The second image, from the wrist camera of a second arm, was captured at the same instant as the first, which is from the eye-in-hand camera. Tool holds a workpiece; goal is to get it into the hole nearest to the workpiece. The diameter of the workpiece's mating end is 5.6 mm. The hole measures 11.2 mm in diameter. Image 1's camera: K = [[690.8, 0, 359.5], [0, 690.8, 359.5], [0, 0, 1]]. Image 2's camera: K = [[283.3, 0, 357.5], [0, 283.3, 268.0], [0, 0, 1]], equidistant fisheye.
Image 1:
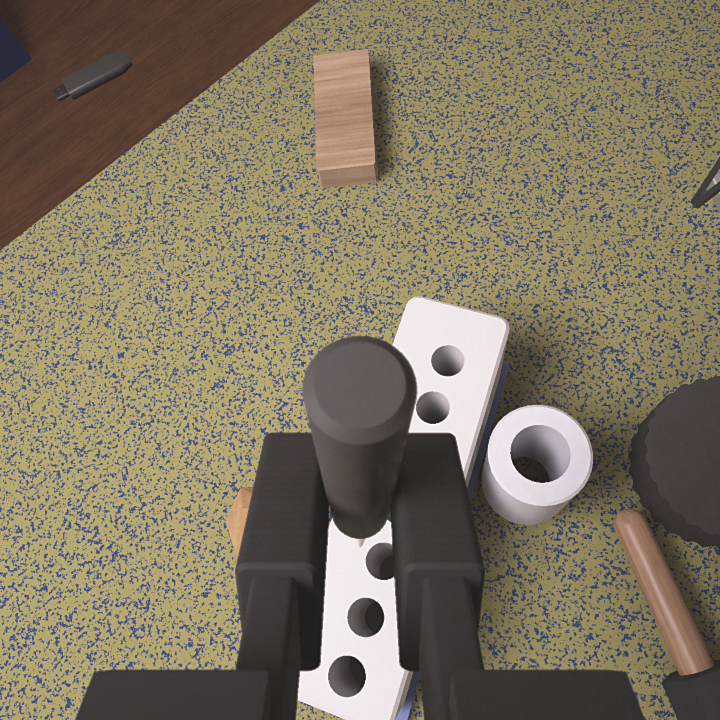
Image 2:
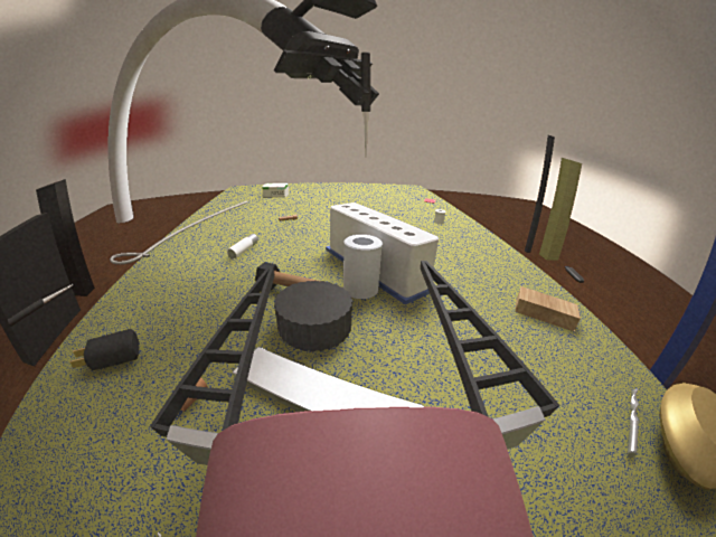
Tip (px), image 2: (366, 157)

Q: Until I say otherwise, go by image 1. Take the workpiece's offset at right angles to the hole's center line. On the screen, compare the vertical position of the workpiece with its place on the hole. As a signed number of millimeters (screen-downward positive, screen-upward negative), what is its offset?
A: +0.9 mm

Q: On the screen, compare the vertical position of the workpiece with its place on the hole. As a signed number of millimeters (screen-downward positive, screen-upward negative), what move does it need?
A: -0.9 mm
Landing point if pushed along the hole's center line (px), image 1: (383, 564)
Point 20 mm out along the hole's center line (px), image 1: (377, 555)
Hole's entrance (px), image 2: (363, 213)
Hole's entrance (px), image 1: (383, 561)
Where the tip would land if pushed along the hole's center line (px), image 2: (363, 213)
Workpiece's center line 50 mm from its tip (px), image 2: (365, 108)
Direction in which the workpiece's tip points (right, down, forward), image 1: [0.00, 0.37, 0.93]
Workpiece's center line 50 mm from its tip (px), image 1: (359, 507)
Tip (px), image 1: (359, 544)

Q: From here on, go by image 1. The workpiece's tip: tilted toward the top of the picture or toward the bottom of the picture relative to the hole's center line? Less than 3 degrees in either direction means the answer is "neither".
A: neither
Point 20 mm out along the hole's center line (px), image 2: (364, 195)
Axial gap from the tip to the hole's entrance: 60.2 mm
